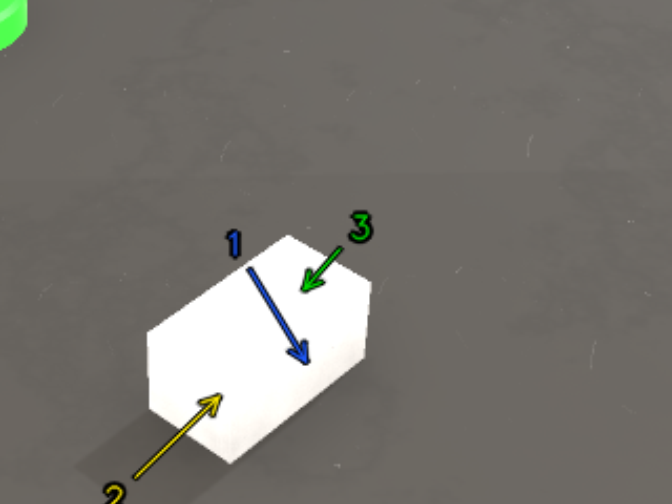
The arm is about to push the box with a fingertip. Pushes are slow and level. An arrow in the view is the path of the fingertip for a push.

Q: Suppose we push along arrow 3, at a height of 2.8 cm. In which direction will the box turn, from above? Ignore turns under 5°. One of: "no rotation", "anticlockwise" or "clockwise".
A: no rotation
